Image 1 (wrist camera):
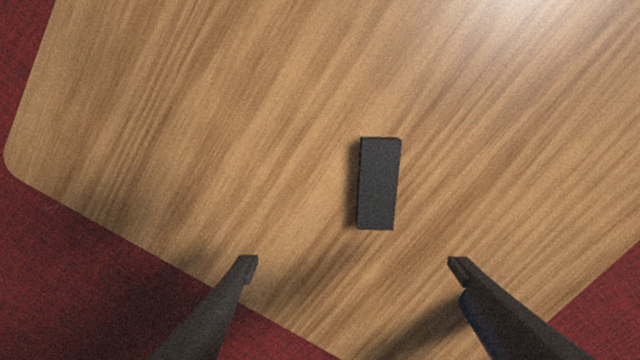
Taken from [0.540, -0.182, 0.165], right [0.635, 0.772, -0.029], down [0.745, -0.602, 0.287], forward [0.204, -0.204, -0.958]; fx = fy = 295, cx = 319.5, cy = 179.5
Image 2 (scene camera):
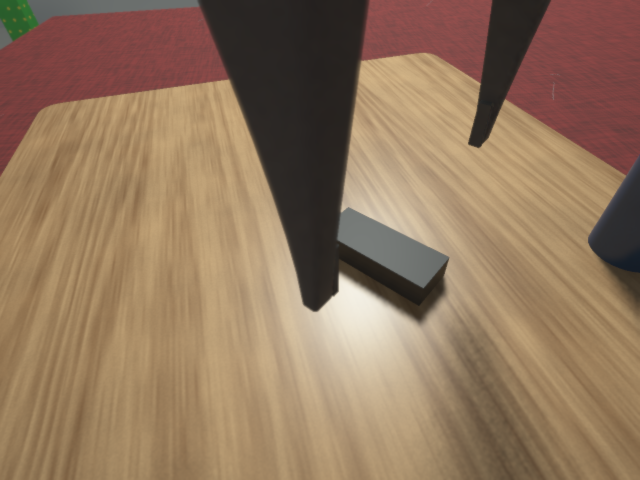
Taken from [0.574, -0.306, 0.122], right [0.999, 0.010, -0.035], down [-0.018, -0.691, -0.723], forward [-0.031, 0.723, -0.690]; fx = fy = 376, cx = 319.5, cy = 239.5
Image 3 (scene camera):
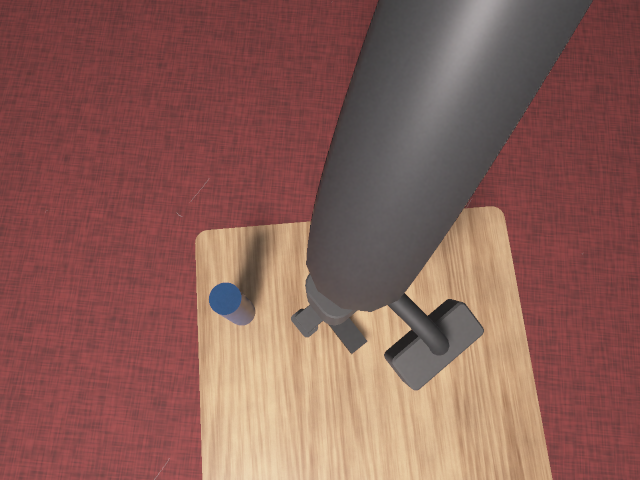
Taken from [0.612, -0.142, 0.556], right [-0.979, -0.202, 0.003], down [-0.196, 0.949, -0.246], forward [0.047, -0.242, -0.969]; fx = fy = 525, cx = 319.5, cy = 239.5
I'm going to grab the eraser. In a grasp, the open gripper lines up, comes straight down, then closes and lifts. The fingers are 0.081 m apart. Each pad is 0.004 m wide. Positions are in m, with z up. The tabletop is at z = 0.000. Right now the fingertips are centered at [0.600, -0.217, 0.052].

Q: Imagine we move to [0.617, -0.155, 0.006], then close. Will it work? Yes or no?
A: No

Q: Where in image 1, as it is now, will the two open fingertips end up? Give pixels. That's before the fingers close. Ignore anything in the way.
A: [381, 172] and [530, 172]
